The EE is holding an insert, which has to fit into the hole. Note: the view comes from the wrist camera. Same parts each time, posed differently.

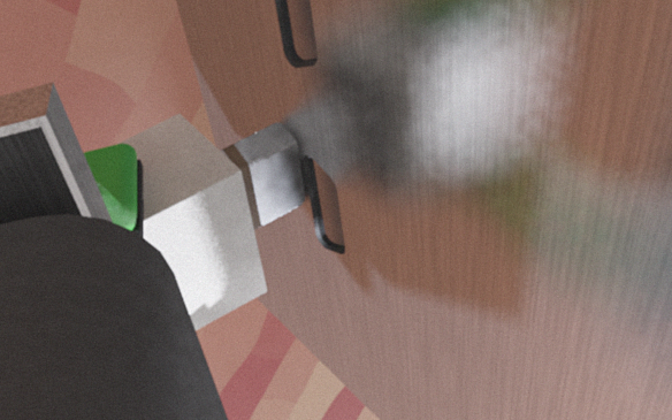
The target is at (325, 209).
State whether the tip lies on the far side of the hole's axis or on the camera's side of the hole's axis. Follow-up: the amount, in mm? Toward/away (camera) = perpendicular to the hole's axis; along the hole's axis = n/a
1.1 mm to the far side
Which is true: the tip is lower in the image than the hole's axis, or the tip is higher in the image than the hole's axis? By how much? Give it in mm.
11.0 mm higher
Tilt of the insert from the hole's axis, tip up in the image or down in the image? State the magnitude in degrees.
2.6° down
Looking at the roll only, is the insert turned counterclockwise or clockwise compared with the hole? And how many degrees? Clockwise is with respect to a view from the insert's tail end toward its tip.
3.1° clockwise
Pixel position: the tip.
(293, 166)

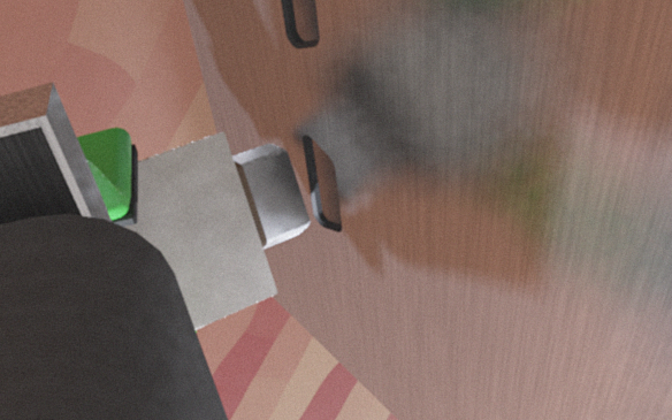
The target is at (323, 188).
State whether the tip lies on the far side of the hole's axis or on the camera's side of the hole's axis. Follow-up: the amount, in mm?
4.0 mm to the far side
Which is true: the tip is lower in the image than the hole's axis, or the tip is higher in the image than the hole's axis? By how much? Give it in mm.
3.6 mm higher
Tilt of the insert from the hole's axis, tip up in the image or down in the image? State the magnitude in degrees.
7.8° down
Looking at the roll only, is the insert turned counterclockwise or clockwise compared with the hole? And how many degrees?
31.8° counterclockwise
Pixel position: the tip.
(292, 187)

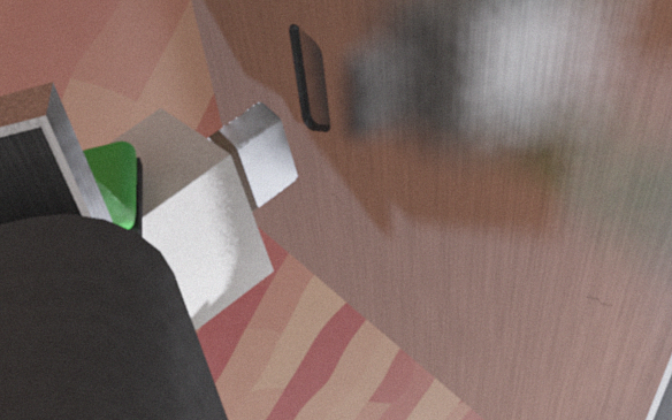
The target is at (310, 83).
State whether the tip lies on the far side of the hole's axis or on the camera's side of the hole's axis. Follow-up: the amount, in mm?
5.6 mm to the far side
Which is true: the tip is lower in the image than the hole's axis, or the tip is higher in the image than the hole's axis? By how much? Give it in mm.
7.8 mm lower
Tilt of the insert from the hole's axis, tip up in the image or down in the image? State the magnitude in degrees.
5.9° up
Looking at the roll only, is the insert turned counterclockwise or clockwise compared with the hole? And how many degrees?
0.0°
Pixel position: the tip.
(281, 144)

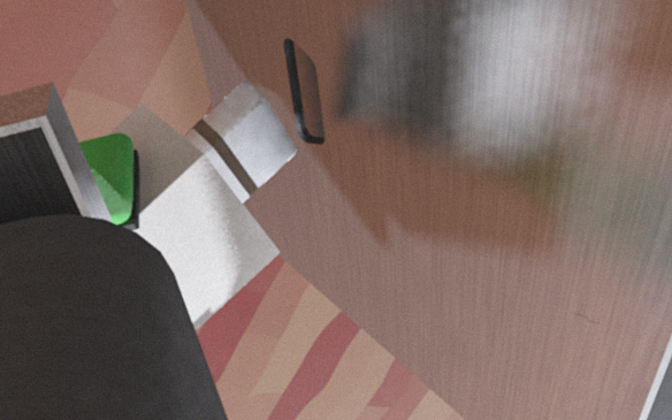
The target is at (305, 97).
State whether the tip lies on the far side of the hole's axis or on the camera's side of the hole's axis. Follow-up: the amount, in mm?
2.4 mm to the camera's side
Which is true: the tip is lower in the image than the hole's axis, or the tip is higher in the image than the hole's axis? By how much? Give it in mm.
0.9 mm lower
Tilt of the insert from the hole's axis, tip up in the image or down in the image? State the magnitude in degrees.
14.0° up
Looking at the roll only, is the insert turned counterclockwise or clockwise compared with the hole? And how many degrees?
0.0°
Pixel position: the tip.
(274, 119)

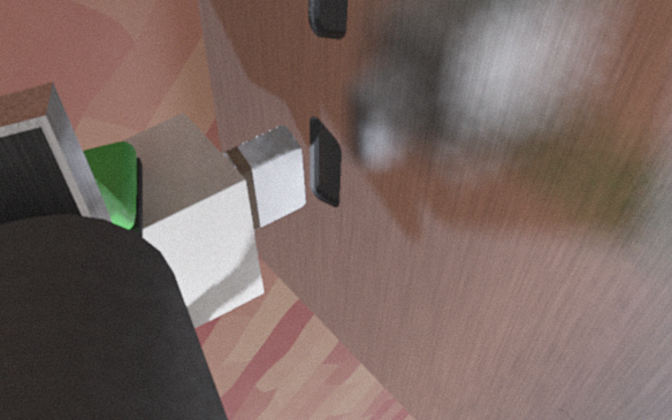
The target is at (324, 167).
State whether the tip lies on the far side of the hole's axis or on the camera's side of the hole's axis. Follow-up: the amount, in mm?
5.0 mm to the camera's side
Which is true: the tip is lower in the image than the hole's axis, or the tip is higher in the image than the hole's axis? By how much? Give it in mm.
2.8 mm higher
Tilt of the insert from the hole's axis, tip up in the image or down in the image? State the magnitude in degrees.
4.5° down
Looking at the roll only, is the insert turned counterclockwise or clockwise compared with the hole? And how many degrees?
4.1° counterclockwise
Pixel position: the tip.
(295, 169)

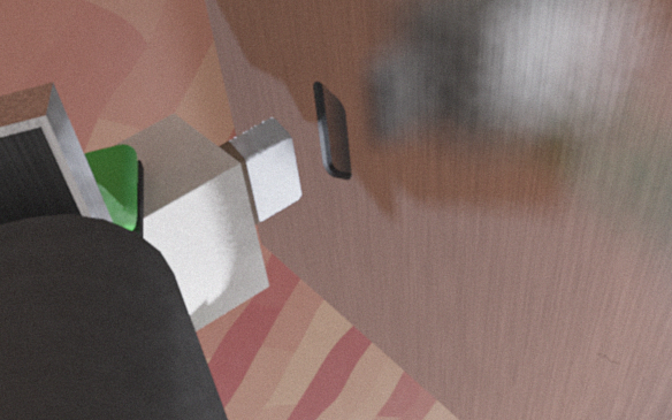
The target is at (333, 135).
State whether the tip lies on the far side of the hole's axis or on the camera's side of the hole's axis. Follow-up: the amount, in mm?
0.0 mm
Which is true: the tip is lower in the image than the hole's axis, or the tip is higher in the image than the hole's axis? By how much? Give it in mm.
0.0 mm
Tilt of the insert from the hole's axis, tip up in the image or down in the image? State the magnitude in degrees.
0.0°
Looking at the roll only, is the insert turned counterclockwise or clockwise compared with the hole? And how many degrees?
0.0°
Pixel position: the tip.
(288, 161)

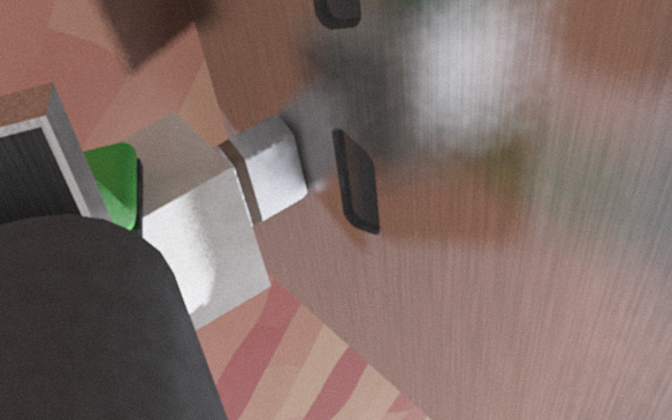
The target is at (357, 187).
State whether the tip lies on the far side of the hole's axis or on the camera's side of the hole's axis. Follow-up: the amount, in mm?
14.2 mm to the far side
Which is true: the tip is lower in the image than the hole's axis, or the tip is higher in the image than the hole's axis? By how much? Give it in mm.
11.6 mm higher
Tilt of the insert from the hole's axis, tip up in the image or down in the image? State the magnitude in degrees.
4.7° down
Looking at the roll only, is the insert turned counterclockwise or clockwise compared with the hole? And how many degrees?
2.8° counterclockwise
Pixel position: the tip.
(293, 158)

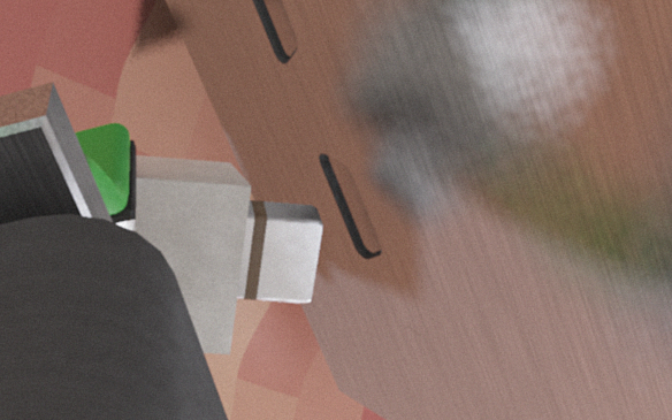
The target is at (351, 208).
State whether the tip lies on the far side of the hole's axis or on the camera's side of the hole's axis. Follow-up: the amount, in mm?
2.0 mm to the far side
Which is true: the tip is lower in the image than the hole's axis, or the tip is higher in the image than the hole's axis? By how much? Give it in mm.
4.6 mm lower
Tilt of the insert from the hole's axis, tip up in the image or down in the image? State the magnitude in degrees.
34.4° down
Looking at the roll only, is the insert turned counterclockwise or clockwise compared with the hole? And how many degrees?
5.4° clockwise
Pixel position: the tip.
(312, 259)
